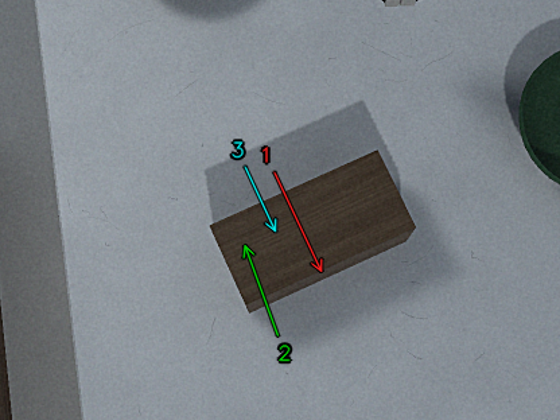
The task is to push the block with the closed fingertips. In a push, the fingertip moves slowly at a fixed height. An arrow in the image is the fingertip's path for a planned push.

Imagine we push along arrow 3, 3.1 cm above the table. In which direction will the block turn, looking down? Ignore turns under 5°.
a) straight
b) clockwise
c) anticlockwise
c
